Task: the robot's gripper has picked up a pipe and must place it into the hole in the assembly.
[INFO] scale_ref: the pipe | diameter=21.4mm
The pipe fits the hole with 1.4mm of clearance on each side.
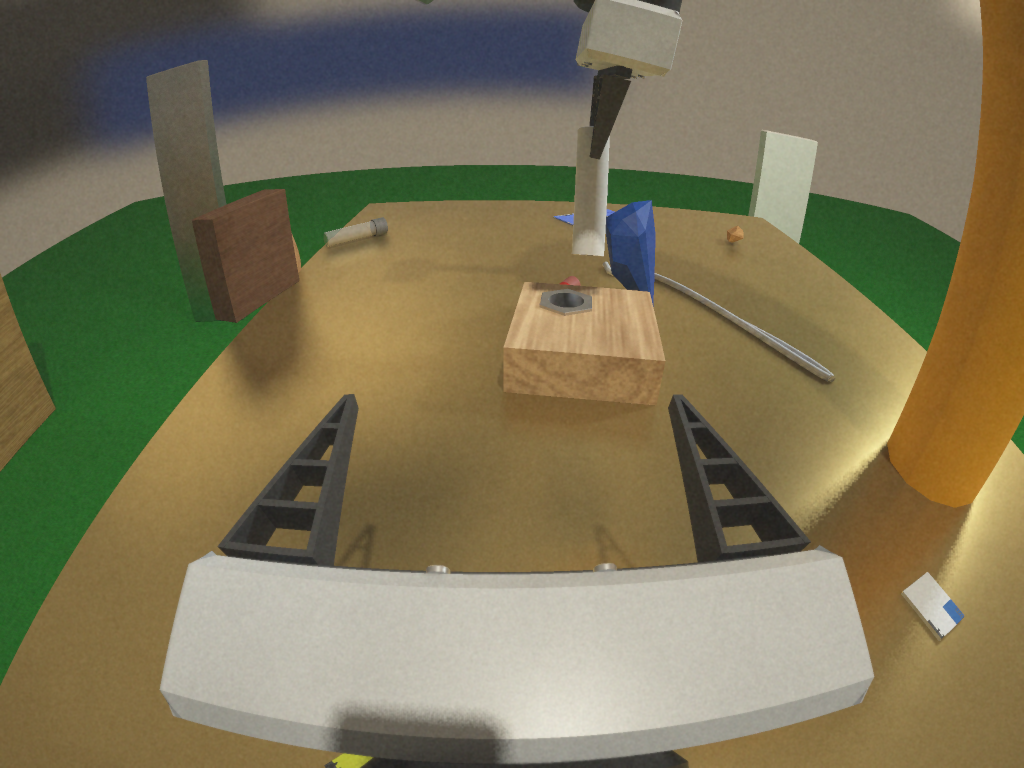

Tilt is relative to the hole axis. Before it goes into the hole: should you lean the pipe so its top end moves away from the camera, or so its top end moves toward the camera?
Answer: toward
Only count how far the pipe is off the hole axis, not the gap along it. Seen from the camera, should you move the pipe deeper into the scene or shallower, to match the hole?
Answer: Shallower
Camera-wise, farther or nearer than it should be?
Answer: Farther
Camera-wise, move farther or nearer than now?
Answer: Nearer
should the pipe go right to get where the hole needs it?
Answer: no
